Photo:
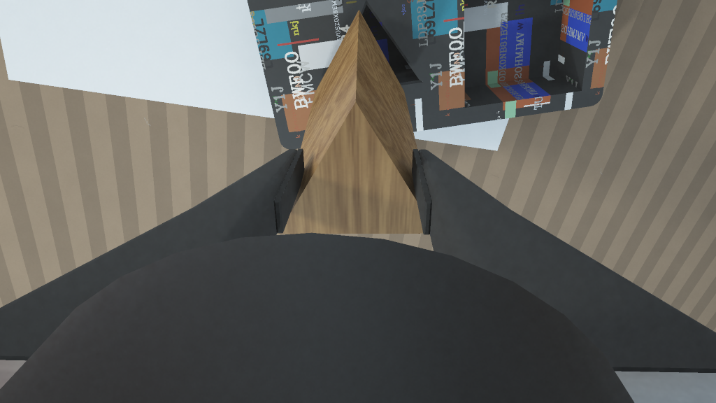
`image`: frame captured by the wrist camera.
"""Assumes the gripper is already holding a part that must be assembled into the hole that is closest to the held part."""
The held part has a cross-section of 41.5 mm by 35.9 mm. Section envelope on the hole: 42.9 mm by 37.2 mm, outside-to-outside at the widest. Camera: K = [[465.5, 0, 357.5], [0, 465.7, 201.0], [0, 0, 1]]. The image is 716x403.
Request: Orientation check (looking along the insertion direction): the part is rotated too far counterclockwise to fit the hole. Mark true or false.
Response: False

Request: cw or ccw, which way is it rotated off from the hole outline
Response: cw

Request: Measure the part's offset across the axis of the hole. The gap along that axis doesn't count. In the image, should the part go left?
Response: No

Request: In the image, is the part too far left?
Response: Yes

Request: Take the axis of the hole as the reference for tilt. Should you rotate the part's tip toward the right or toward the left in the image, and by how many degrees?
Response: Toward the left, 5°

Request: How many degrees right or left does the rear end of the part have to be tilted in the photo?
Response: 5° right.
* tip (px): [359, 65]
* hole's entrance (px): [372, 61]
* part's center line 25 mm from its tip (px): [359, 83]
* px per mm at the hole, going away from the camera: 2.1
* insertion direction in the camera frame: [-0.07, -0.52, 0.85]
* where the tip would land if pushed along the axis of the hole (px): [358, 61]
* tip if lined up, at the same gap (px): [374, 65]
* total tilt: 5°
